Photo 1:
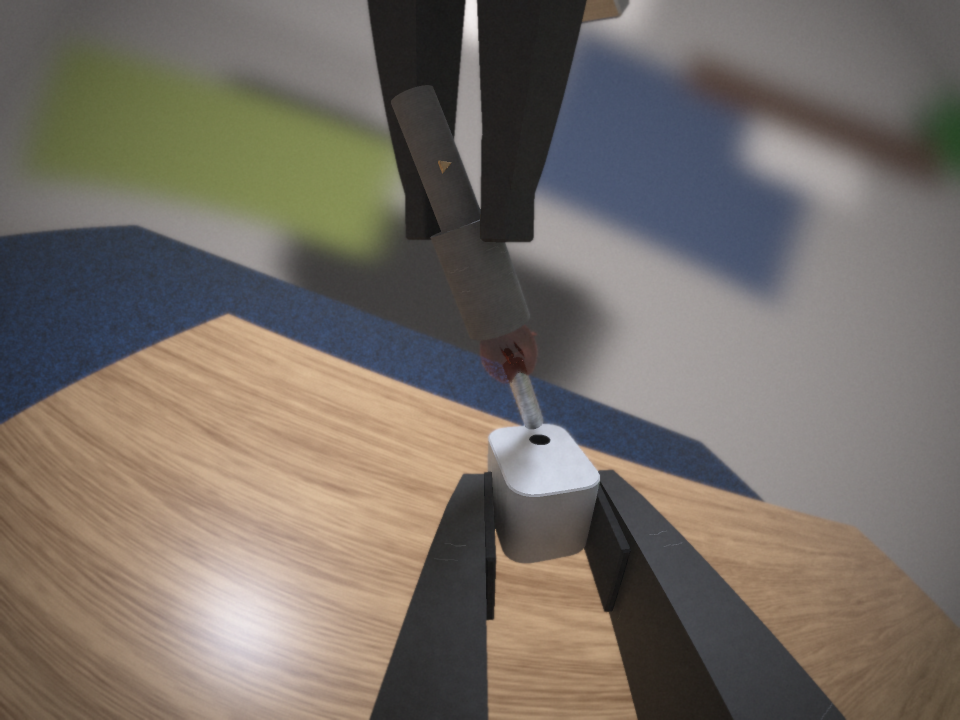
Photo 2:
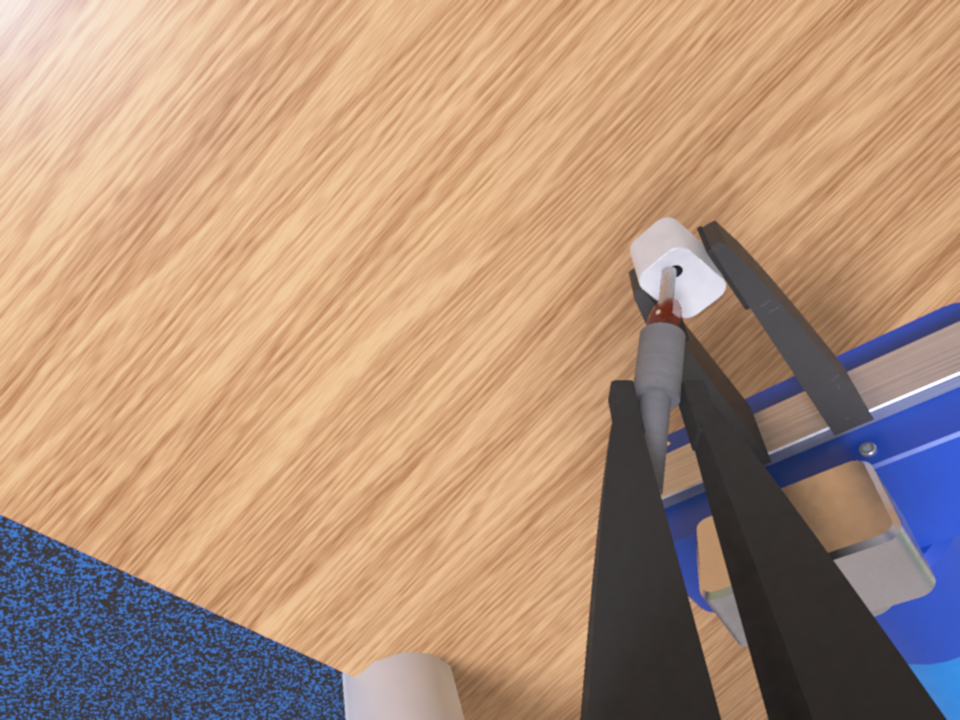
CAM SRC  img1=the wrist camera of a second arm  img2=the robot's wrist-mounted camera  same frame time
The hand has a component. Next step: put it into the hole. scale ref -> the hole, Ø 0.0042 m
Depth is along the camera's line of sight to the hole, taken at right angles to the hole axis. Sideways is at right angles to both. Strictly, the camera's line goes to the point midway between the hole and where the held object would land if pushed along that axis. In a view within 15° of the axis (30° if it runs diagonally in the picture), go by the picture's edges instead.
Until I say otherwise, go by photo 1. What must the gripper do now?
Swing the component's tail end 19 degrees to the right and 8 degrees further from the camera, pivoting on its tip. Shift the component 1 mm to the right and 3 mm nearer to the camera. Then push it straight in.
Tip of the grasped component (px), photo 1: (534, 423)
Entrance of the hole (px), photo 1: (539, 439)
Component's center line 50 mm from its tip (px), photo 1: (440, 167)
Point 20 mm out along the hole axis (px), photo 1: (547, 339)
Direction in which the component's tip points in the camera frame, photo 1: [0.34, 0.86, 0.38]
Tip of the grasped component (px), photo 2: (669, 270)
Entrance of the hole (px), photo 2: (675, 271)
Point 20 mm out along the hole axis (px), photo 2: (692, 316)
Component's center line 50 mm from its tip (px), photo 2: (651, 436)
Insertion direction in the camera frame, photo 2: [0.01, -0.66, 0.75]
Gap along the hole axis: 2 mm
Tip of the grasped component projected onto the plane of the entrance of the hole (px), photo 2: (667, 266)
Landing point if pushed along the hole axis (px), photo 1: (533, 432)
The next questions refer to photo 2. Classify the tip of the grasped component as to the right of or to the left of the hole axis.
Left
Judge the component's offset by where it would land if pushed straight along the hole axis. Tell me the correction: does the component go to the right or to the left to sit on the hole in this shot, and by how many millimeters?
To the right, 1 millimeter
